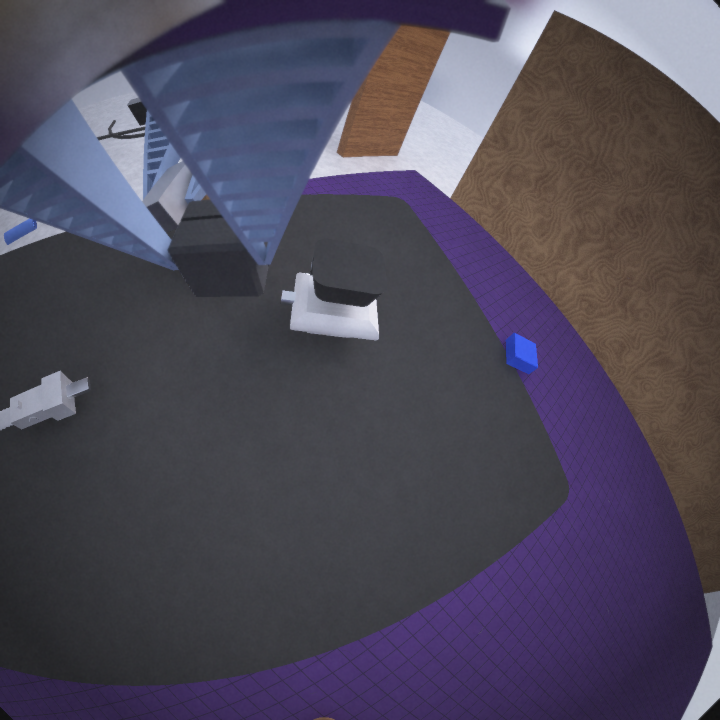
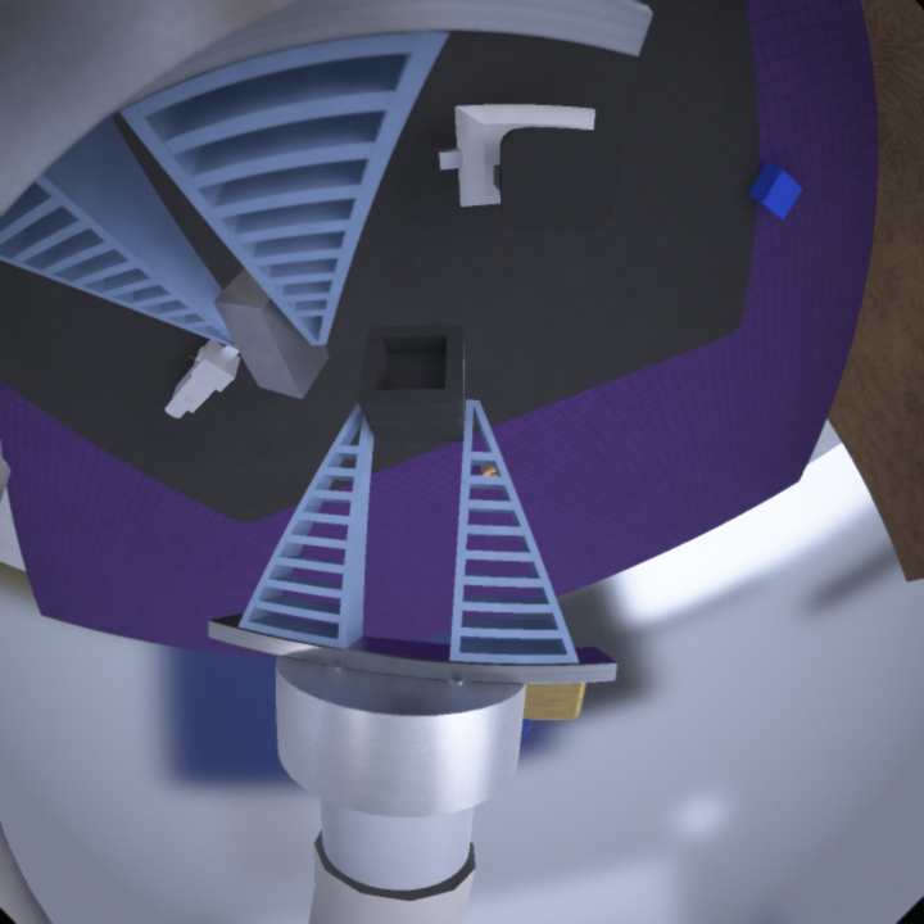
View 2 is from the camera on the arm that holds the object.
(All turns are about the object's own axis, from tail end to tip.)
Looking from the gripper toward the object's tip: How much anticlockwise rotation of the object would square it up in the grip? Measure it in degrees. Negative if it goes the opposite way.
18
